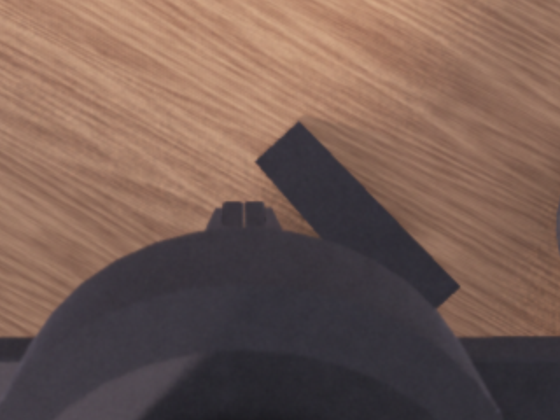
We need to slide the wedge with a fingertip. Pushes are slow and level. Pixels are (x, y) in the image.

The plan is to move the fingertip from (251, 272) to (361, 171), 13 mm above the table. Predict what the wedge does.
It slides, and turns clockwise by about 50° (seen from above).
